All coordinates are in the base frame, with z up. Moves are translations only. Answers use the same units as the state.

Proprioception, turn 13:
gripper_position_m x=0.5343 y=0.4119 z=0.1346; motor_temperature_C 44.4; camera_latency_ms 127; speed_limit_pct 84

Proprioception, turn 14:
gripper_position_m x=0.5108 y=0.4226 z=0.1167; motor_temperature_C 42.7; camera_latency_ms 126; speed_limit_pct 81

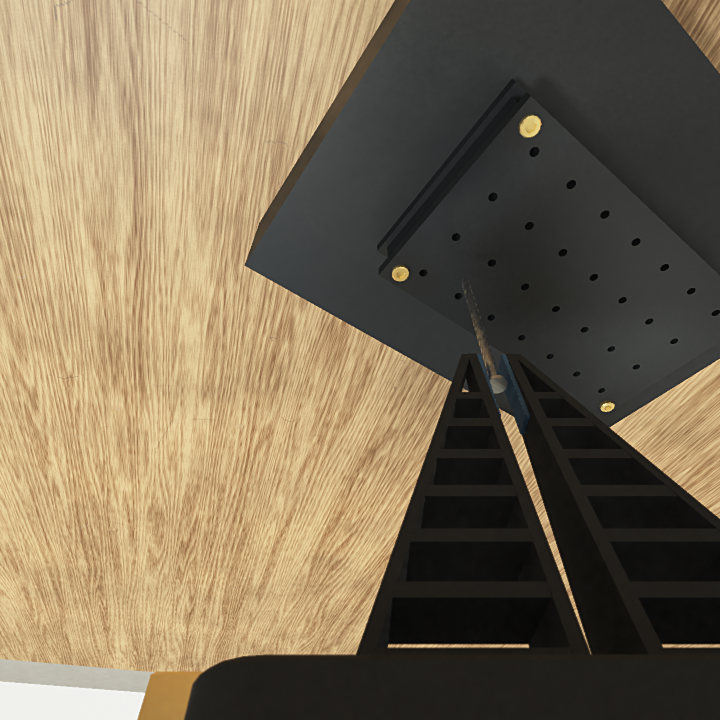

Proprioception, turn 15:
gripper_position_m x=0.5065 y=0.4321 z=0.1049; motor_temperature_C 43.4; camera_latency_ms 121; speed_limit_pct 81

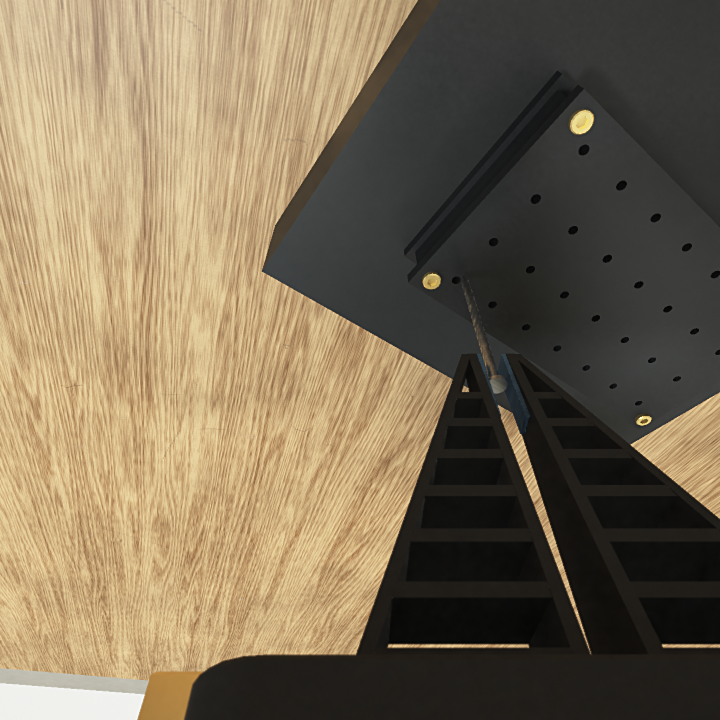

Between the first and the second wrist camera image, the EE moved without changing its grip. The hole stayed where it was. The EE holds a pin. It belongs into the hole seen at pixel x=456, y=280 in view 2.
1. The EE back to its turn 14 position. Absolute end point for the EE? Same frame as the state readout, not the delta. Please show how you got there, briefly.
Now at x=0.5065 y=0.4321 z=0.1049
Move by x=0.0043 y=-0.0095 z=0.0118
x: 0.5065 + 0.0043 = 0.5108
y: 0.4321 - 0.0095 = 0.4226
z: 0.1049 + 0.0118 = 0.1167
Answer: x=0.5108 y=0.4226 z=0.1167
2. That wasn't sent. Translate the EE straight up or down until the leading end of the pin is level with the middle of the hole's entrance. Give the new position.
x=0.5065 y=0.4321 z=0.1039
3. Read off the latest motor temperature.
43.4 C
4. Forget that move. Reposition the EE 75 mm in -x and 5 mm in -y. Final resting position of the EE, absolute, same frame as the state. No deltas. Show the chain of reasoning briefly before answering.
Now at x=0.5065 y=0.4321 z=0.1049
Move by x=-0.0750 y=-0.0050 z=0.0000
x: 0.5065 - 0.0750 = 0.4315
y: 0.4321 - 0.0050 = 0.4271
z: 0.1049 + 0.0000 = 0.1049
Answer: x=0.4315 y=0.4271 z=0.1049
